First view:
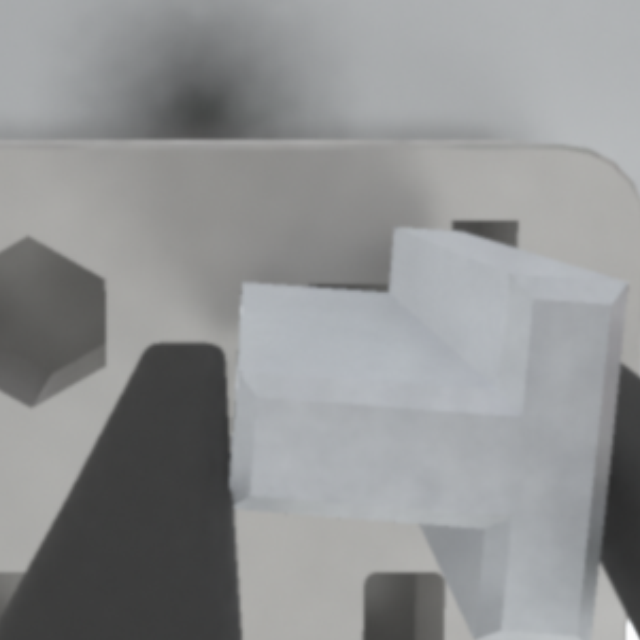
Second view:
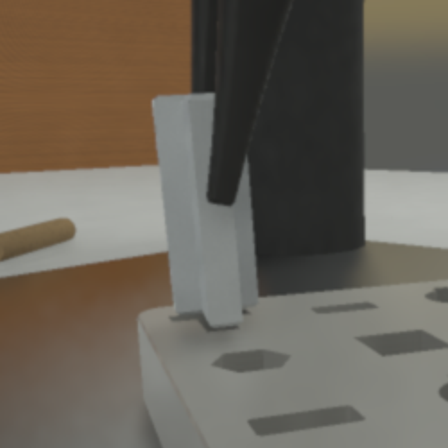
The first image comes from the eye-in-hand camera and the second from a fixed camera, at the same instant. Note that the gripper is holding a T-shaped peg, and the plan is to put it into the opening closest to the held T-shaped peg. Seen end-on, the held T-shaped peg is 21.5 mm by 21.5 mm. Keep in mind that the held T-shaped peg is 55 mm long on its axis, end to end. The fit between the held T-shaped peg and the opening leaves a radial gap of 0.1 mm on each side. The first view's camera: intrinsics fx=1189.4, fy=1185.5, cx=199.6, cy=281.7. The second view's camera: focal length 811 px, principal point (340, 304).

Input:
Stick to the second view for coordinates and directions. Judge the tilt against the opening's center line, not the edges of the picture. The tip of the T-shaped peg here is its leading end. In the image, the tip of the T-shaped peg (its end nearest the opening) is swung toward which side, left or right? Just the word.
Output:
right
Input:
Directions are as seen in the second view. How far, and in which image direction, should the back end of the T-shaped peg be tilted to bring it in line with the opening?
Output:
2° to the right
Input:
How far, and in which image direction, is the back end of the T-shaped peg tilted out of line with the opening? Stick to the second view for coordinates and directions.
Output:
2° to the left
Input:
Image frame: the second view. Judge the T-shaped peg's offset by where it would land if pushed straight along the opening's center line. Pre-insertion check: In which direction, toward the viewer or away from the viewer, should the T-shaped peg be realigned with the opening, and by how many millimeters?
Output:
Away from the viewer, 7.2 mm
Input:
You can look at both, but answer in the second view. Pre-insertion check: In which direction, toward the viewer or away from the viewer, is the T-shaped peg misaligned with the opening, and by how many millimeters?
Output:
Toward the viewer, 7.2 mm
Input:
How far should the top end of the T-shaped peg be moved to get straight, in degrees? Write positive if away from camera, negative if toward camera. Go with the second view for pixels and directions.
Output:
+3°
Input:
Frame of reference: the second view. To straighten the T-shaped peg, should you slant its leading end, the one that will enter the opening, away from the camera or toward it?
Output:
toward
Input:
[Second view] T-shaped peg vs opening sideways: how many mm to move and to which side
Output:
1.4 mm, left
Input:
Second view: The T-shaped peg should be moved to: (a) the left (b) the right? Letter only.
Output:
a
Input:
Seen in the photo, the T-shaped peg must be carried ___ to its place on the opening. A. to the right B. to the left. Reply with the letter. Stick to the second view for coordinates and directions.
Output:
B
